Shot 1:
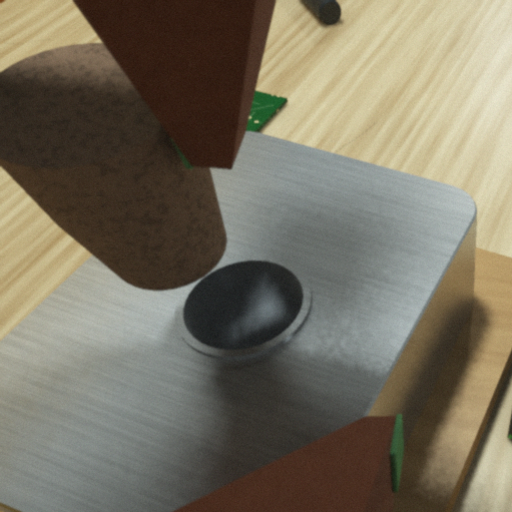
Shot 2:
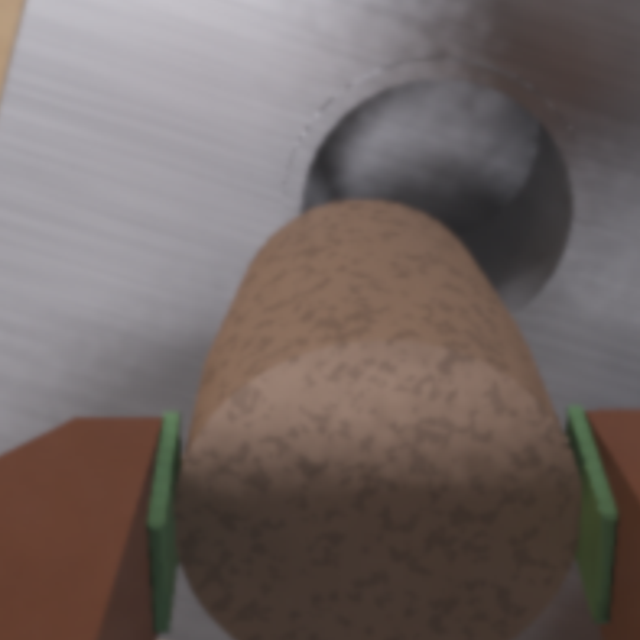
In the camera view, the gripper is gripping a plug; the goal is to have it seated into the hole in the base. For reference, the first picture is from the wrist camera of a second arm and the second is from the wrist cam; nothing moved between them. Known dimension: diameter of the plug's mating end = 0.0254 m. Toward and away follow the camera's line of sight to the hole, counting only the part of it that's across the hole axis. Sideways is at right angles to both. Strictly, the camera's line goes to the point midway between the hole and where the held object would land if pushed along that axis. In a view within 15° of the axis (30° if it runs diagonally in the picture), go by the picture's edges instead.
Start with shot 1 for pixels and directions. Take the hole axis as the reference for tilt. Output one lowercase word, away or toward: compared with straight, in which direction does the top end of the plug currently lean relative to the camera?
toward
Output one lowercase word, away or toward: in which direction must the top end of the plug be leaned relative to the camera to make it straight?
away
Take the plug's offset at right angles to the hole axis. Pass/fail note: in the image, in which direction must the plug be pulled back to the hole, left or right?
Right
